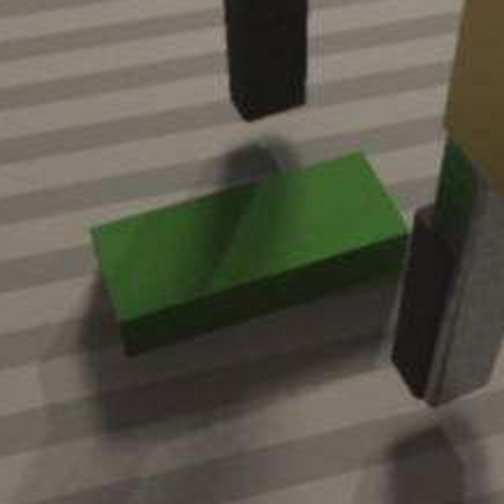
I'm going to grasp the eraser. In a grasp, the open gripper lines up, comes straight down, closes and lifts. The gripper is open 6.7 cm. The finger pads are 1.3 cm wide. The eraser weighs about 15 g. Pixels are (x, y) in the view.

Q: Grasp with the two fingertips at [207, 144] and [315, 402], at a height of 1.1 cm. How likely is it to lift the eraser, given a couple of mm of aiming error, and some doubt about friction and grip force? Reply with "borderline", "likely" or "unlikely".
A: borderline
